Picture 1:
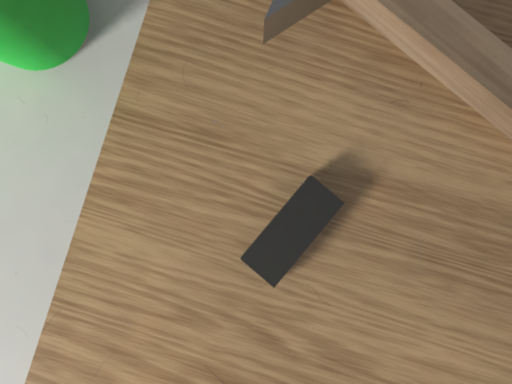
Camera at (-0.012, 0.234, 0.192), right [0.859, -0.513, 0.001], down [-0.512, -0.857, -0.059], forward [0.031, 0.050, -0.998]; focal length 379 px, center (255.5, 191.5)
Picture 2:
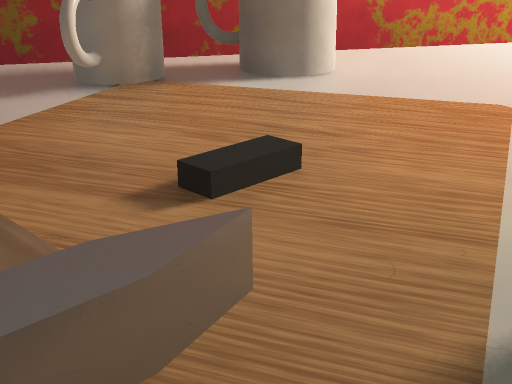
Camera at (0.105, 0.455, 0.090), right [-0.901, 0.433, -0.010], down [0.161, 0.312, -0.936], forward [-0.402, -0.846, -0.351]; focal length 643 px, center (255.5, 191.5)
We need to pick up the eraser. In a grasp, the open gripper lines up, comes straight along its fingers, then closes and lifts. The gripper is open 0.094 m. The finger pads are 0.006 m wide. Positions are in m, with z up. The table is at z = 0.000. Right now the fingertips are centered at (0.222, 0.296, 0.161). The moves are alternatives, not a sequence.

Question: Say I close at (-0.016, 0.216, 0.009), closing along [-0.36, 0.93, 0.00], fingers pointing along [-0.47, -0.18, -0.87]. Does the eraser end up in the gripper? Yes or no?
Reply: Yes

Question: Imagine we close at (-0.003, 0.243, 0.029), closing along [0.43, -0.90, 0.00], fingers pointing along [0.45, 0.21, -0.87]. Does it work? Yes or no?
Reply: No

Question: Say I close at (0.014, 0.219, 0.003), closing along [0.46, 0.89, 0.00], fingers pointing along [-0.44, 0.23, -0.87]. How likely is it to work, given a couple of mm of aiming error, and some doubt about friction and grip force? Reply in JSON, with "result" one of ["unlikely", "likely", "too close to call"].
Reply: {"result": "too close to call"}

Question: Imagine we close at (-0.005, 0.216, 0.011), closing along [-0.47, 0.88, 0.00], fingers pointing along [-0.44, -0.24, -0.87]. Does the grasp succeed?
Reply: Yes.

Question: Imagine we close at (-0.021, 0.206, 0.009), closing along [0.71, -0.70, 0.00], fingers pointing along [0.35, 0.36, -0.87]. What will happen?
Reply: A finger catches its edge, and pushes it aside.

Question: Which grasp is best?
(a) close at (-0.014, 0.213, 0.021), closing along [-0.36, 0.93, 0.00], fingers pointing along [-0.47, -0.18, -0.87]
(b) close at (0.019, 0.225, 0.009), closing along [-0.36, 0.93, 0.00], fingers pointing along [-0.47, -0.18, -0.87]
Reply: (b)

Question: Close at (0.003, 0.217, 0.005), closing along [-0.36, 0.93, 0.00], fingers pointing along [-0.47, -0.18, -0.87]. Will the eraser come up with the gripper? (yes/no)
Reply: yes

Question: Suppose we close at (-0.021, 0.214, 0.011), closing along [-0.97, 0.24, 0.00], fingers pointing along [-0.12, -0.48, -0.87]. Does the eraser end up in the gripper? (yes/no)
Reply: no

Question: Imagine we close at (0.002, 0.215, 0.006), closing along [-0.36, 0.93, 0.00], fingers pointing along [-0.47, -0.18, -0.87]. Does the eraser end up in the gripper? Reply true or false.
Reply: true

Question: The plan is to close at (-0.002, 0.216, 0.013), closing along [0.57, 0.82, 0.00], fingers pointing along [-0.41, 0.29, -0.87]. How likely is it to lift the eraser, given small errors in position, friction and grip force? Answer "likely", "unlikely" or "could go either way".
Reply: unlikely

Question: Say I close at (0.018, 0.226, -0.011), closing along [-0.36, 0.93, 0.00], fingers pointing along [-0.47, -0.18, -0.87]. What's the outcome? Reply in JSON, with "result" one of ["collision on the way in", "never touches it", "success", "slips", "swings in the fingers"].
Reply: {"result": "collision on the way in"}
